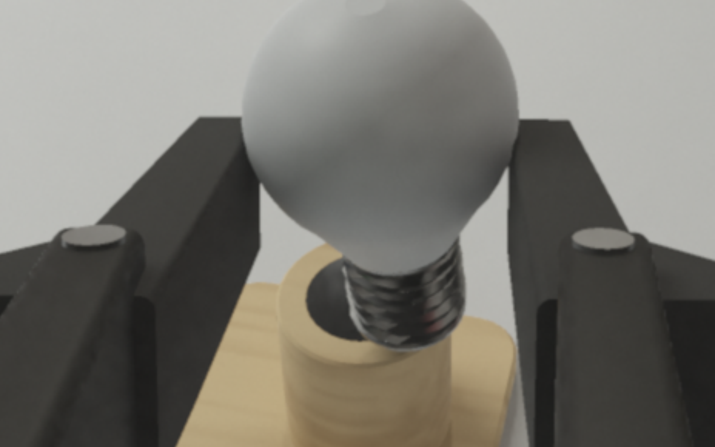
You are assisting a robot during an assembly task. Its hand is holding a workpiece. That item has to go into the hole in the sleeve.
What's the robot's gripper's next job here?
Tilt the workpiece's top 4.9° to the right, pivoting on its lower end. Shift the workpiece 5 mm to the left and 6 mm further from the camera. Then slide it straight in.
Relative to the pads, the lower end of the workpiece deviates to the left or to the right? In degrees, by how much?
Right, 4.8°
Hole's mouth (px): [364, 295]
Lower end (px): [409, 307]
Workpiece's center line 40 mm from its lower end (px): [371, 45]
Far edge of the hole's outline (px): [363, 253]
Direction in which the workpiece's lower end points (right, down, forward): [0.07, 0.79, 0.60]
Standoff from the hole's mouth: 4 mm
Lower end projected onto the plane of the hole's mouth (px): [410, 330]
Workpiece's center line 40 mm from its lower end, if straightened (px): [405, 38]
